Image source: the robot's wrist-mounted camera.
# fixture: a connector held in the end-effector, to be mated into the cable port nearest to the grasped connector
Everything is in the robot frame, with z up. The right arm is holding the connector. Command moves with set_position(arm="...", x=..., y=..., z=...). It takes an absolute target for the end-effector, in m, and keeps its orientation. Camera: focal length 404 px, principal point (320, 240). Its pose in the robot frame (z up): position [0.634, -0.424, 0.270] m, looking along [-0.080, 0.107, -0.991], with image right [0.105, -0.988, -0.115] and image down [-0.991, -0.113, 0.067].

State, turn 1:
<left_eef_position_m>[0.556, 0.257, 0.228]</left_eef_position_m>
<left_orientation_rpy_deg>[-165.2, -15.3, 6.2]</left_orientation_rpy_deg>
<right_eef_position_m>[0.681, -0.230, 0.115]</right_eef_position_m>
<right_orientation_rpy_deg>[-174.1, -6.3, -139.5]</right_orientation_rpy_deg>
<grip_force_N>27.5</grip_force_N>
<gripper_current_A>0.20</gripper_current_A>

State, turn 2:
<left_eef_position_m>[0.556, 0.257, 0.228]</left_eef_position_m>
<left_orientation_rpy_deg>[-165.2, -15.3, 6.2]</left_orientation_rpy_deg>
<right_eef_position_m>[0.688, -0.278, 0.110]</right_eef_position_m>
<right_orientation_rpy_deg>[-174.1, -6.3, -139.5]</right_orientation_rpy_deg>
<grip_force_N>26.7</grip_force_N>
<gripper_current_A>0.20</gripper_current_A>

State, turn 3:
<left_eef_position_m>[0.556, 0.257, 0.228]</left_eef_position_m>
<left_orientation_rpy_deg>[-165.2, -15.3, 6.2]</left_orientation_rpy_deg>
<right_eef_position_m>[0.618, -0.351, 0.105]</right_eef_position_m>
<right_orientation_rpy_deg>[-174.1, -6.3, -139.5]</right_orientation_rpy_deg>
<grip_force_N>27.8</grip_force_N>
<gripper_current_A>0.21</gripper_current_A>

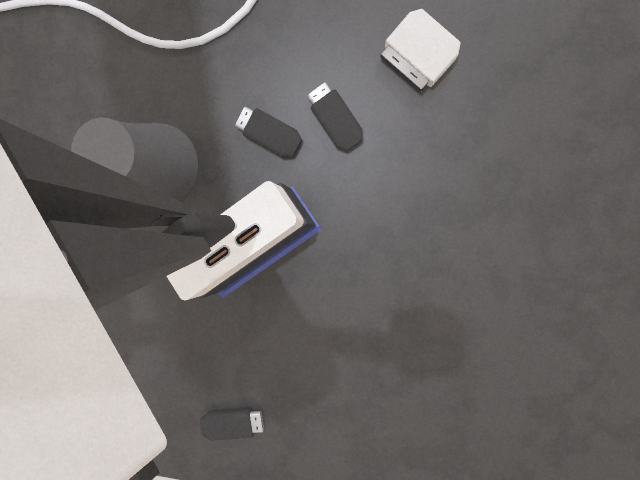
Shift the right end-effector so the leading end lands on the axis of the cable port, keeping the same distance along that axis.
set_position(arm="right", x=0.617, y=-0.355, z=0.105)
